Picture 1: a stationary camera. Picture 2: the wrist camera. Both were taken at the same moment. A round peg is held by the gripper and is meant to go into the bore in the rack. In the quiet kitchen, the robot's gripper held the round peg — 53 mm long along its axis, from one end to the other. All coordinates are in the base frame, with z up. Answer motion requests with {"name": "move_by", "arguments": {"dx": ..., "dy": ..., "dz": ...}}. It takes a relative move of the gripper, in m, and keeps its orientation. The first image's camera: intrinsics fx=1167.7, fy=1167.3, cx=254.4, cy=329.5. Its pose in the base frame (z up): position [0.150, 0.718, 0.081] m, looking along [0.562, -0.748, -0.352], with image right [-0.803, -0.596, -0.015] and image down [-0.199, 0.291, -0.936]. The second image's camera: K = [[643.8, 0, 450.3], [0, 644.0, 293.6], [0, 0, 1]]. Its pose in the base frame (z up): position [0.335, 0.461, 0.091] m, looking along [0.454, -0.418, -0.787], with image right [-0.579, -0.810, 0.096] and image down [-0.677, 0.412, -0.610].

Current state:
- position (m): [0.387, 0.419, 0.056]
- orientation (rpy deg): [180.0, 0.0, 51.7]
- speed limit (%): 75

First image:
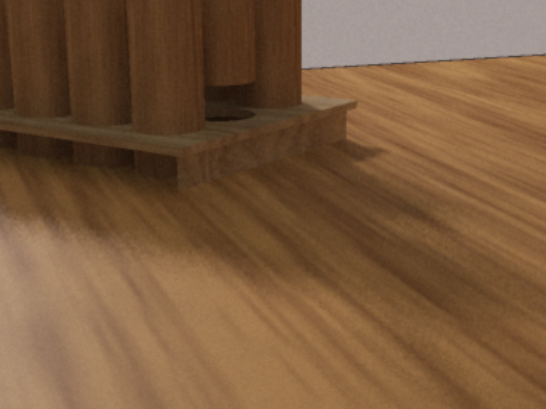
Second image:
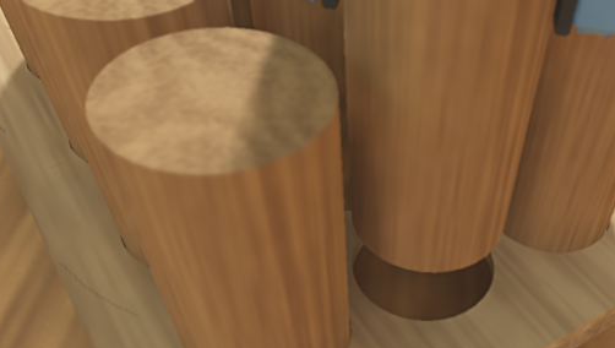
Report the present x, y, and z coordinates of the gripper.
[0.387, 0.419, 0.056]
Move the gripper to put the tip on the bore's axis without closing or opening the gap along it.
{"name": "move_by", "arguments": {"dx": 0.000, "dy": 0.000, "dz": 0.000}}
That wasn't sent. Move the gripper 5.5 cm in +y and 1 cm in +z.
{"name": "move_by", "arguments": {"dx": 0.000, "dy": 0.055, "dz": 0.010}}
